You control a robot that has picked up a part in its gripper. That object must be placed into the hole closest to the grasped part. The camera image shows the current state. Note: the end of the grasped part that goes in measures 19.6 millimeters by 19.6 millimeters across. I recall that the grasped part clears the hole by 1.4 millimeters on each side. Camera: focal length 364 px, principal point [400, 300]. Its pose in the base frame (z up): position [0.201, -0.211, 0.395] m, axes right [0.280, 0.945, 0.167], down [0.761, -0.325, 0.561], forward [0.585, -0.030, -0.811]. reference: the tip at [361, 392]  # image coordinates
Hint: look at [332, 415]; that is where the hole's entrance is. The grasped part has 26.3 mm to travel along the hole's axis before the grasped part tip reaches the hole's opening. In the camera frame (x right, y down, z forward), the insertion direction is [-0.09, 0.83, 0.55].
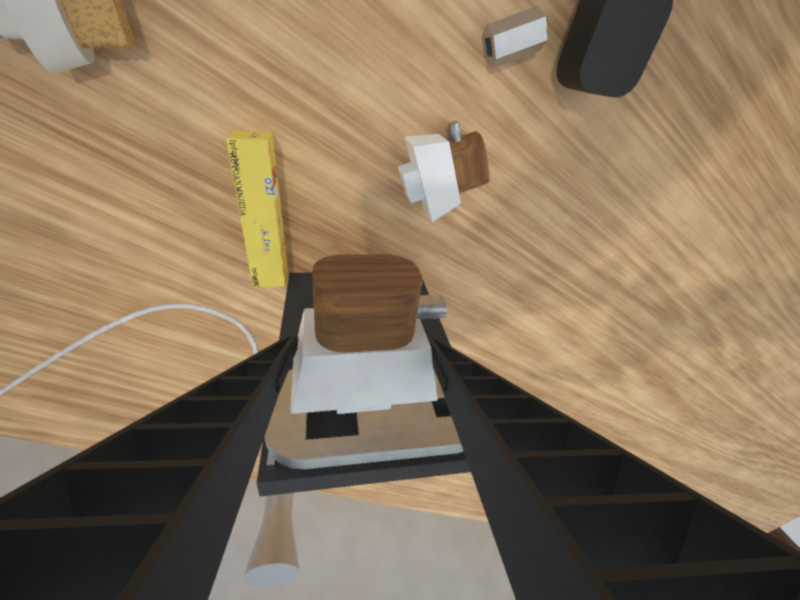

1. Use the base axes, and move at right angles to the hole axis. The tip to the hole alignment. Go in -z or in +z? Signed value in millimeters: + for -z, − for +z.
10.8
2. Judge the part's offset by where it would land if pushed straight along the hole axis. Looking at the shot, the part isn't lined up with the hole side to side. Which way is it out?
Right
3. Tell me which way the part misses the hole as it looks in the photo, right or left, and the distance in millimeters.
Right, 12.0 millimeters
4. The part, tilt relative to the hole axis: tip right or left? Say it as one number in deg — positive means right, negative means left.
0
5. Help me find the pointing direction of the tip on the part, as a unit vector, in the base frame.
[0.93, -0.38, 0.00]
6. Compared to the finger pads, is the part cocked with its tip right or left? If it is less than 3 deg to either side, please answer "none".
none
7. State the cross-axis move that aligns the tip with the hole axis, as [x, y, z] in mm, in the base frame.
[-4.2, -10.6, -10.8]
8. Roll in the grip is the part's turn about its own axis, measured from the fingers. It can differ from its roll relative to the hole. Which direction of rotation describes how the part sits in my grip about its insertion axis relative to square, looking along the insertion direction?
Counterclockwise
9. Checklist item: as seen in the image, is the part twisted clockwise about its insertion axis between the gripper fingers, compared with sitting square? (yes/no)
No
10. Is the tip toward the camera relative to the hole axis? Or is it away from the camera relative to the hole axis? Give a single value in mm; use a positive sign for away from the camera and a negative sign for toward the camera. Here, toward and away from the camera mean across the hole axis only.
-10.1
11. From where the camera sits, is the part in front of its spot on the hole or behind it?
in front
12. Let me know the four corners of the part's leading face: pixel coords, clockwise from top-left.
[336, 376], [381, 373], [388, 409], [338, 413]
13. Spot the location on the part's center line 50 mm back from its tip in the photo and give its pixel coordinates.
[367, 282]
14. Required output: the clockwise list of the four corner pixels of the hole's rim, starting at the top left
[307, 398], [355, 394], [359, 435], [305, 439]
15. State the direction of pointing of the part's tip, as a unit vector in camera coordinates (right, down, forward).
[-0.10, 0.83, 0.55]
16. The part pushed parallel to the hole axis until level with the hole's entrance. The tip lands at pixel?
[359, 434]
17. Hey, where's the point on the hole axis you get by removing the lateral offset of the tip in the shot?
[331, 373]
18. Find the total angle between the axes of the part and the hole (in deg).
0 deg
